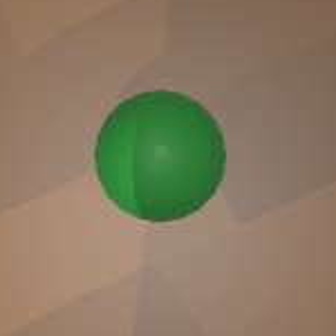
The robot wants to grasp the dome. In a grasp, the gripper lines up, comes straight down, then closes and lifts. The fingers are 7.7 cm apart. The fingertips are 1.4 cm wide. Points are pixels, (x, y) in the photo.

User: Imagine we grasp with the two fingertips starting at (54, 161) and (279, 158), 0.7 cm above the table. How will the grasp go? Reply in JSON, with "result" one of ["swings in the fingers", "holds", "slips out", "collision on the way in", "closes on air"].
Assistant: {"result": "holds"}
